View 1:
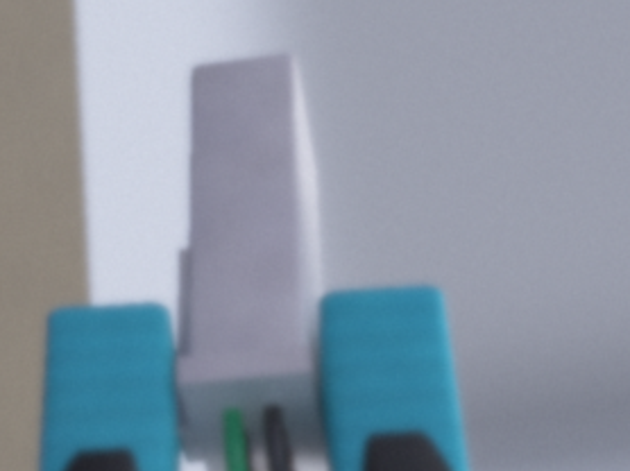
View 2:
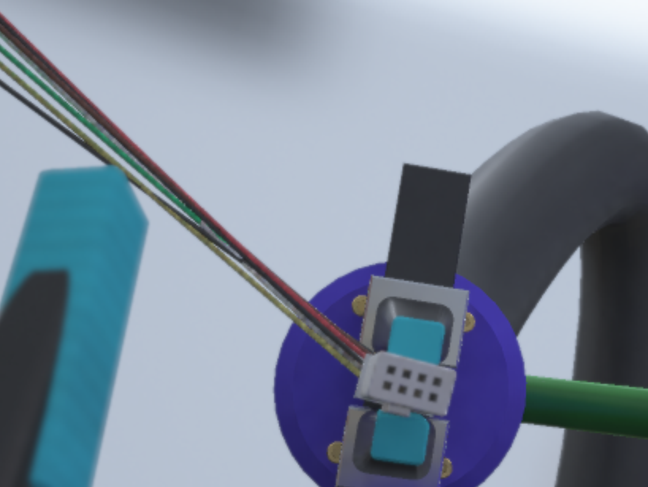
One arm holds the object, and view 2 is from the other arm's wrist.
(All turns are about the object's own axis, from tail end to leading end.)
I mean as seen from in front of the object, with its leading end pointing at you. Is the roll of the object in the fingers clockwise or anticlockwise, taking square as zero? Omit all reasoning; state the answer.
Clockwise
